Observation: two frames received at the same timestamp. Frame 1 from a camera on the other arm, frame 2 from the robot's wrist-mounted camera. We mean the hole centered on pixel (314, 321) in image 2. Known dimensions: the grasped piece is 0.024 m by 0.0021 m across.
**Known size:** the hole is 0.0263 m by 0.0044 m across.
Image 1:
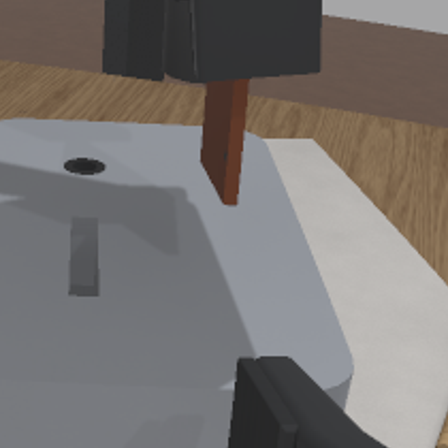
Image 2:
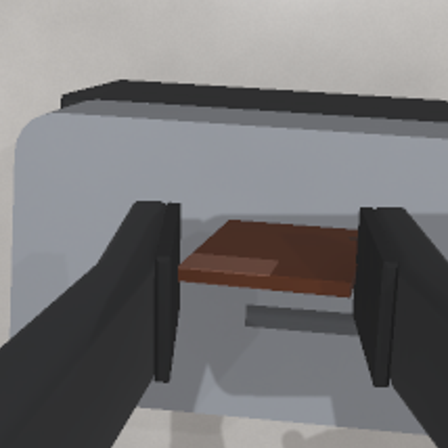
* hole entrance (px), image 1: (84, 253)
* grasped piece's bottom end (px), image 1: (217, 182)
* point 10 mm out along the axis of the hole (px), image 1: (87, 194)
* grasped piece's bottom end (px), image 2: (296, 230)
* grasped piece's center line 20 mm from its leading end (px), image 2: (276, 259)
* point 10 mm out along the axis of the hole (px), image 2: (314, 341)
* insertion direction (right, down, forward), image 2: [0.09, -0.11, 0.99]
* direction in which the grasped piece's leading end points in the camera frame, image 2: [0.22, -0.09, 0.97]
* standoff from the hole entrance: 11 mm
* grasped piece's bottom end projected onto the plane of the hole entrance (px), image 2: (297, 216)
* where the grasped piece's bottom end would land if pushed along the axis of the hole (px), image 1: (210, 246)
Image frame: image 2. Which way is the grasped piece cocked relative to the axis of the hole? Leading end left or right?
right
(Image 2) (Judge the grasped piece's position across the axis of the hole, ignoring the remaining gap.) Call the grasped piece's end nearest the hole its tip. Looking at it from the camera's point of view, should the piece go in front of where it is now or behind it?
behind
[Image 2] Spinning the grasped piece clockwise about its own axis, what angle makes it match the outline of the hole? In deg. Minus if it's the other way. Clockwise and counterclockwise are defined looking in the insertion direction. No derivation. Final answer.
1.7
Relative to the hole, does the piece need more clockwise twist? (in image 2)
Yes.
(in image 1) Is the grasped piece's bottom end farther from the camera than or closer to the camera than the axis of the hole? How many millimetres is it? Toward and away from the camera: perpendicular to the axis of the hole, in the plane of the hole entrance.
6 mm farther
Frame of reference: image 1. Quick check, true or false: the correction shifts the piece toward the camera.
True
